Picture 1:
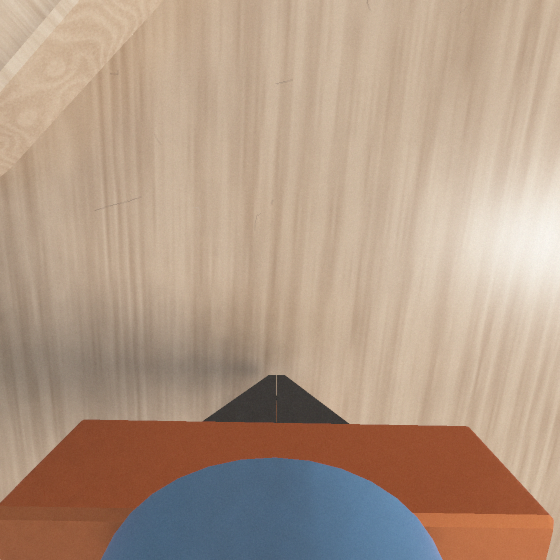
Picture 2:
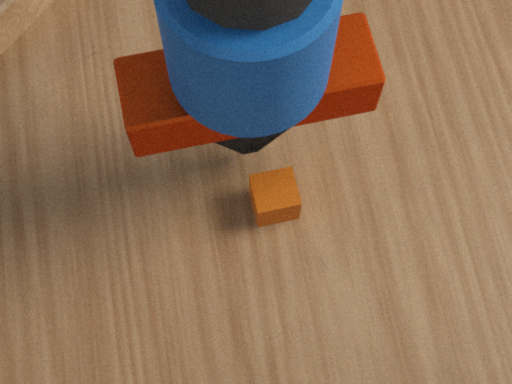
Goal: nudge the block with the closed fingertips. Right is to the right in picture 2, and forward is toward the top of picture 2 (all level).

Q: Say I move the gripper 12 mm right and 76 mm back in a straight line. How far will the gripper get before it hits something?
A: About 16 mm
